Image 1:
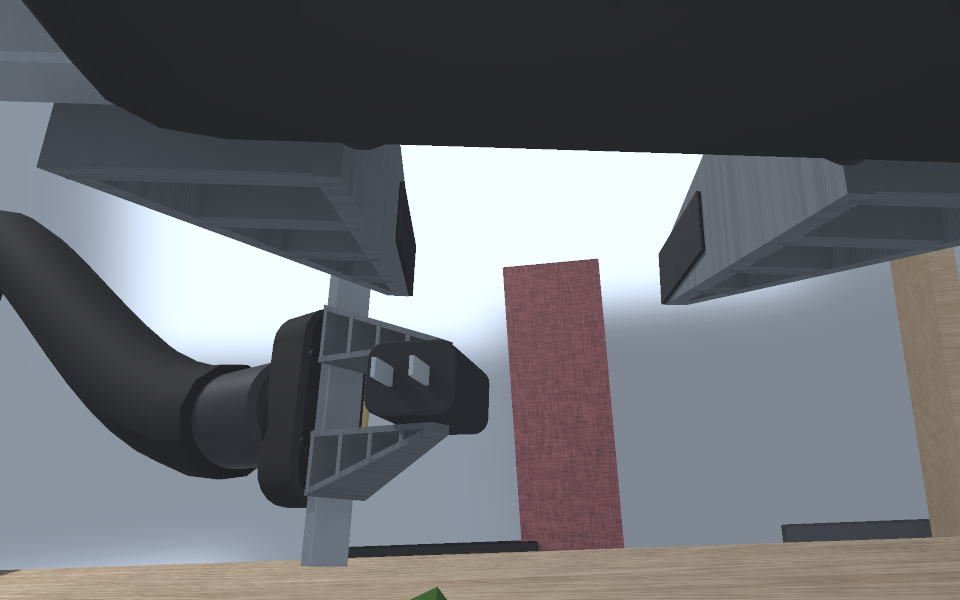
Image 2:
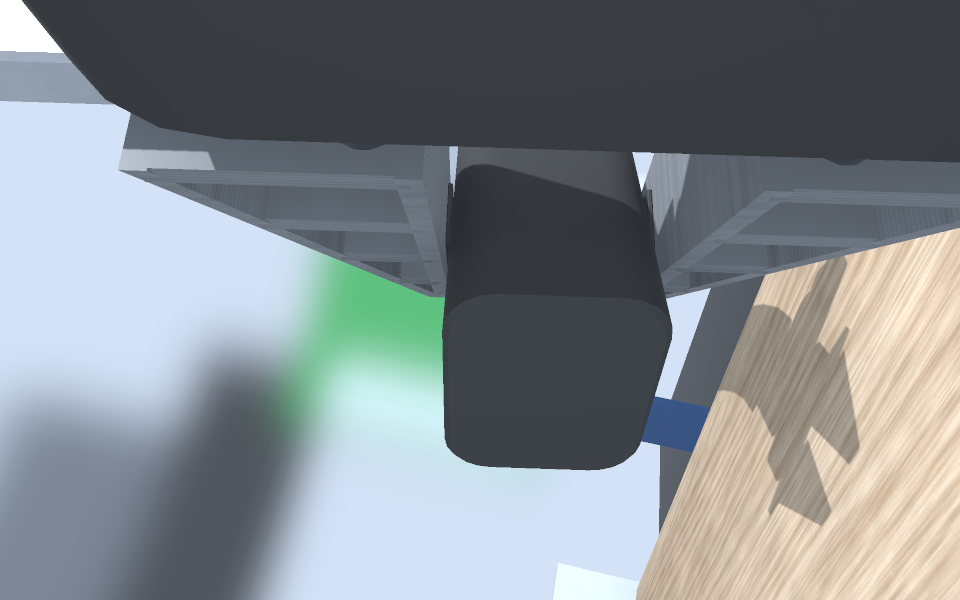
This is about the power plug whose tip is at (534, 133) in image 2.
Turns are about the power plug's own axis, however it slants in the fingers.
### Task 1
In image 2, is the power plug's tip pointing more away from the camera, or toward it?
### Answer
Away

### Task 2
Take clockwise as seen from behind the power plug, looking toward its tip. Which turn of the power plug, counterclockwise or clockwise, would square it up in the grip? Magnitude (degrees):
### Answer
0°
